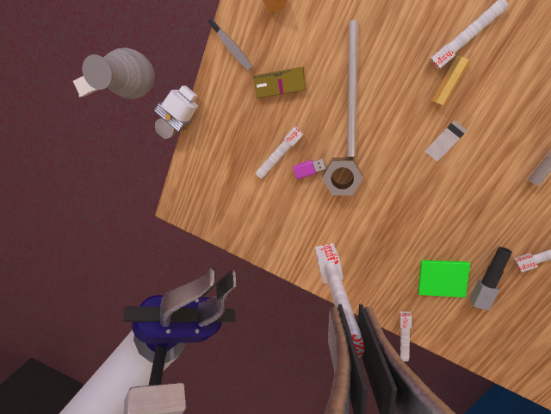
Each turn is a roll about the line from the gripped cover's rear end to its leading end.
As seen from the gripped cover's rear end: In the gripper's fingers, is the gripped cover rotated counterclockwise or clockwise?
Counterclockwise

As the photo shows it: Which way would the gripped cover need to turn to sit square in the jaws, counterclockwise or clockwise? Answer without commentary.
Clockwise

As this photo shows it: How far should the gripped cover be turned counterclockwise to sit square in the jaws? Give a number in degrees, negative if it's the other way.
-13
